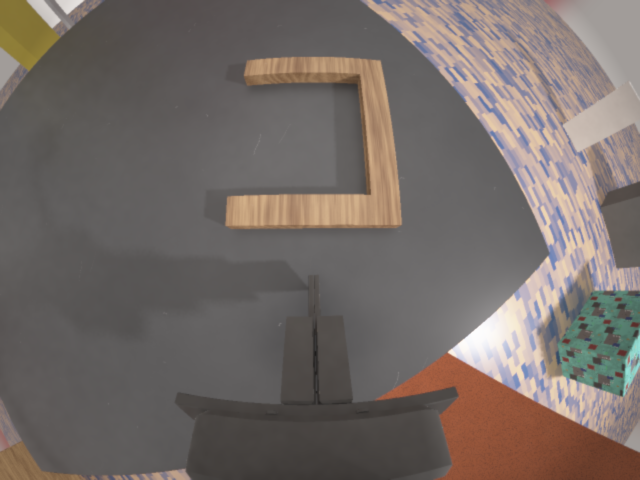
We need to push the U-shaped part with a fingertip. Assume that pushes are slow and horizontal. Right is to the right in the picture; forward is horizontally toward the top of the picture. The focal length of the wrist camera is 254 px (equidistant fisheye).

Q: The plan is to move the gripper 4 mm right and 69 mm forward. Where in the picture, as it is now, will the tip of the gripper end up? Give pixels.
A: [319, 181]

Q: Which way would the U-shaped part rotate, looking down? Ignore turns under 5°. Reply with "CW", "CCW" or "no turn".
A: no turn

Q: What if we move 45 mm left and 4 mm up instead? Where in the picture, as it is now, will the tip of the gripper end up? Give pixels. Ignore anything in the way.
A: [243, 283]

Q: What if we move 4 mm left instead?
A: [307, 284]
